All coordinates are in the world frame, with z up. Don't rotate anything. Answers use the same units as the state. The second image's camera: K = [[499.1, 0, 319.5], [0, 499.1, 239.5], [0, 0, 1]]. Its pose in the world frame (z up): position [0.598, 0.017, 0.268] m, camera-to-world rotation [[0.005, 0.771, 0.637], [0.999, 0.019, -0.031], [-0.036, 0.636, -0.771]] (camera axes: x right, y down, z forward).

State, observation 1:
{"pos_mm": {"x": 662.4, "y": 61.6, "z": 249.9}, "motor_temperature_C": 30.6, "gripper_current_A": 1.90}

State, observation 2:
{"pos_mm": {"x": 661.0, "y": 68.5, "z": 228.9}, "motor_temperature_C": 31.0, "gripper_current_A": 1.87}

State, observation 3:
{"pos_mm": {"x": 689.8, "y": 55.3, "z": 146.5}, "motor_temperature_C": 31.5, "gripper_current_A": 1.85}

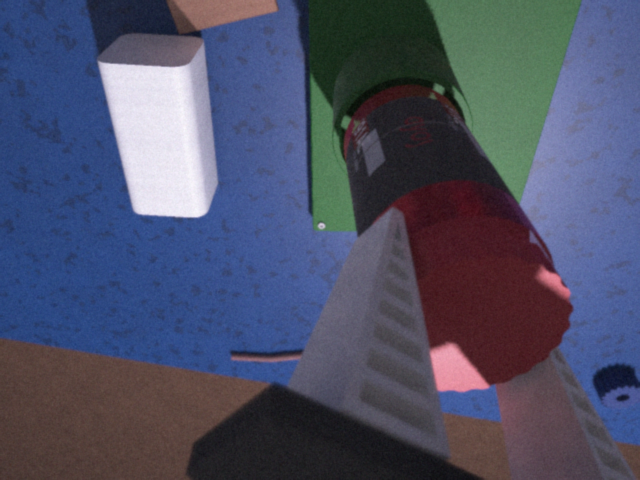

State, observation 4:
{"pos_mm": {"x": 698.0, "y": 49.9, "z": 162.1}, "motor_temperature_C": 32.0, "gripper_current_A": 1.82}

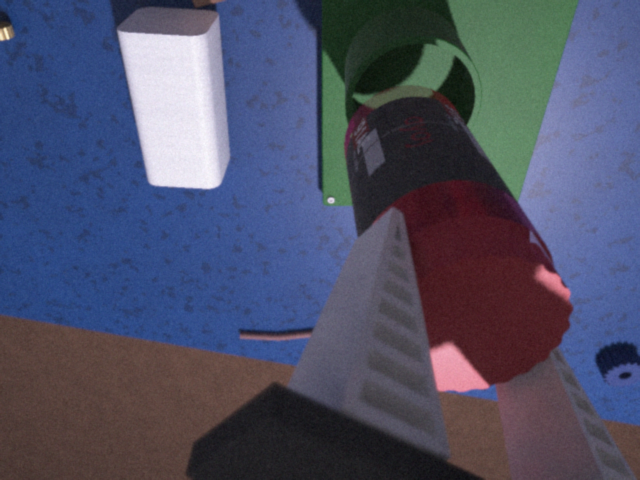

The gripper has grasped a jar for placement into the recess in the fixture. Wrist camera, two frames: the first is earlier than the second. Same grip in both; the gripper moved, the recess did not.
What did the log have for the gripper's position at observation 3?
{"x": 689.8, "y": 55.3, "z": 146.5}
